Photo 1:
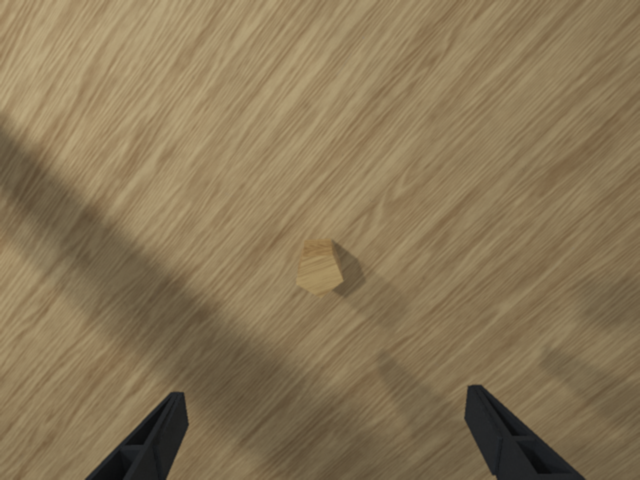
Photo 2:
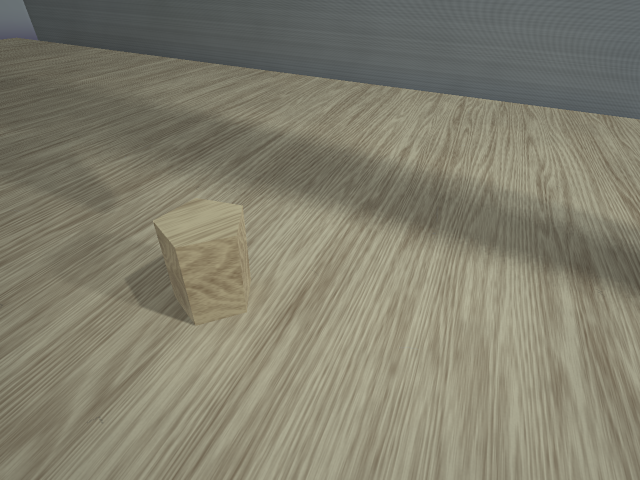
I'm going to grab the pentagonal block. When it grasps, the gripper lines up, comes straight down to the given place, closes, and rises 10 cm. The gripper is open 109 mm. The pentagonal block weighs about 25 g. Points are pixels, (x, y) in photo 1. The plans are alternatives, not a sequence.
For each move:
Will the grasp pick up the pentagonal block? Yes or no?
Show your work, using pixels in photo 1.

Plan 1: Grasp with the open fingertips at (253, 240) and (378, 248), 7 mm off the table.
Way in: clear.
The fingers overlap it by 38 mm from their tips.
Width at the pads: 29 mm
Once gripped, the pads press on it about 20° from head-on.
Weight: about 25 g
Center of mass: (319, 265), 13 mm horizontally from the middle of where it's gripped
The pads can hold that.
Answer: Yes

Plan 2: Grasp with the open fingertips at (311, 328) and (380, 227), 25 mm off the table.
Way in: clear.
The fingers overlap it by 20 mm from their tips.
They meet a corner or a slope.
That's too steep for friction to hold.
Answer: No
